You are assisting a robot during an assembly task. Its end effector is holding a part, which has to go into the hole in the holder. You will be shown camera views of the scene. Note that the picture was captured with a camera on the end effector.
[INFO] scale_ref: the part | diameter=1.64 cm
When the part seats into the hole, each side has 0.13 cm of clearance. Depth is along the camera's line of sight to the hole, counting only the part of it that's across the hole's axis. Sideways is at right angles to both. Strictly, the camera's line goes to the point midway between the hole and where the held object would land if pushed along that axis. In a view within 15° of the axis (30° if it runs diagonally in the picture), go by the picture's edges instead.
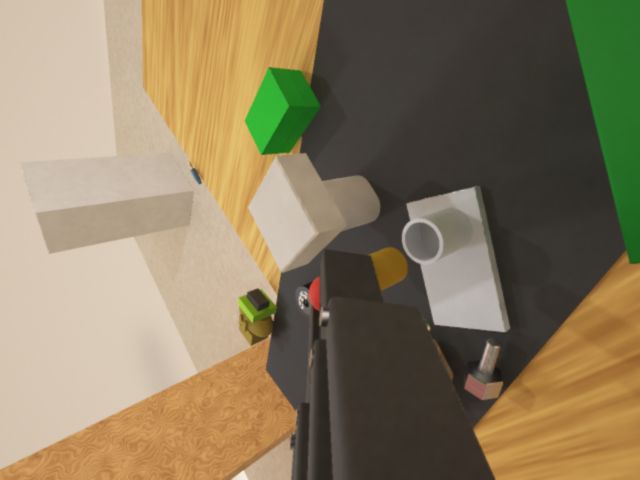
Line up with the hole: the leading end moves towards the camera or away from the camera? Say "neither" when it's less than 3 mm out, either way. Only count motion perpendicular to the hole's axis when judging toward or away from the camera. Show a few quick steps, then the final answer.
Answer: Leading end at (393, 264), hole at (421, 241)
Gap along the axis ≈ 17.1 mm
Pushed straight in, it lands at (414, 254)
Its miss has a component of 11.6 px away from the camera
Scale that way ≈ 1.69 px/mm
Offset = 11.6 / 1.69 = 6.9 mm
So: towards
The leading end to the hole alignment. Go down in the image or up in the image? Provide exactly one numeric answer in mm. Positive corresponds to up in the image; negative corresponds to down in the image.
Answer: 4.5
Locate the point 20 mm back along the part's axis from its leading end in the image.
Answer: (364, 277)
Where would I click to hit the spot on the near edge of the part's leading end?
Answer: (405, 259)
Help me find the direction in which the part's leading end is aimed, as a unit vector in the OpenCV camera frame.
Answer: [0.75, -0.24, 0.62]
